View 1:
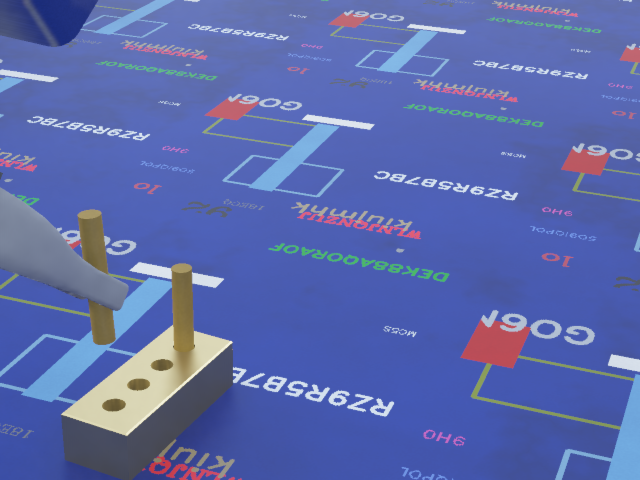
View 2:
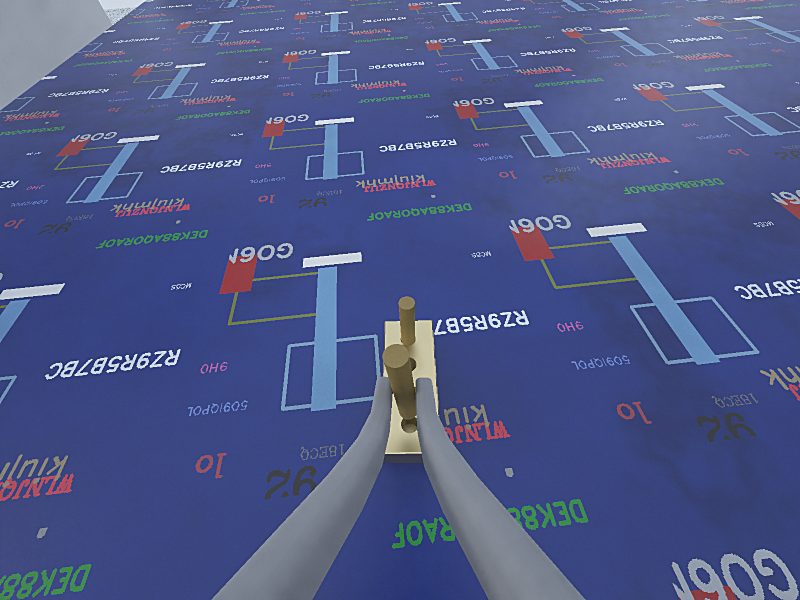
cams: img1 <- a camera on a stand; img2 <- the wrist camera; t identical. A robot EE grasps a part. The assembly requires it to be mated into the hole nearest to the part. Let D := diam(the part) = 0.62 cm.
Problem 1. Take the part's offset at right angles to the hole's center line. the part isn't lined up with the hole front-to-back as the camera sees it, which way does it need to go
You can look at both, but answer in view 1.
back, away from the camera
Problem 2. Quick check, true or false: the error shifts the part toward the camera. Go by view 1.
True
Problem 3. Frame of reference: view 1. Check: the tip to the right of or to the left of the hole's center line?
left
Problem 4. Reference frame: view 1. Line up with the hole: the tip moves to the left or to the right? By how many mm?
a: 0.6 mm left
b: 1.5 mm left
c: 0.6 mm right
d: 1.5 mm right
d
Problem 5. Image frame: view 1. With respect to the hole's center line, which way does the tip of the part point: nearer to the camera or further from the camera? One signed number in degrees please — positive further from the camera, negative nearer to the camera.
-2
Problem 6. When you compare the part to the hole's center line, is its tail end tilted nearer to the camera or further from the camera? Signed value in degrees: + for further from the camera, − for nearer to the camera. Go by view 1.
2
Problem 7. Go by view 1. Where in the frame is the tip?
(104, 339)
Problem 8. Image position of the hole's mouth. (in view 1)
(114, 405)
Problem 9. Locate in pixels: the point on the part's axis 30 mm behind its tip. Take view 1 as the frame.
(92, 239)
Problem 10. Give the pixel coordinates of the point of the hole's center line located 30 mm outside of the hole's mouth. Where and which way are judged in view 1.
(108, 311)
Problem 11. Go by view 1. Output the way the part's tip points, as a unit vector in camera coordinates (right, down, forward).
[0.03, 0.91, 0.41]
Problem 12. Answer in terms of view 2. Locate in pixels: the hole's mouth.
(409, 424)
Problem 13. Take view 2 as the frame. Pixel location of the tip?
(408, 409)
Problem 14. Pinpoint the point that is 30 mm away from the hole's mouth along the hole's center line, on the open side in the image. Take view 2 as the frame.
(408, 393)
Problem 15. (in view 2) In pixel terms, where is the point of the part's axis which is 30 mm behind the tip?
(398, 368)
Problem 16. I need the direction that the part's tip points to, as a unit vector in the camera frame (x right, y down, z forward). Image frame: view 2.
[0.10, 0.60, 0.80]
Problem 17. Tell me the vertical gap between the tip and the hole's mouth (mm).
22.3 mm
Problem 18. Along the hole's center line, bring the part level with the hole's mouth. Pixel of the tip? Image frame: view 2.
(409, 430)
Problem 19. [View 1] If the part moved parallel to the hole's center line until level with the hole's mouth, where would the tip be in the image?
(108, 408)
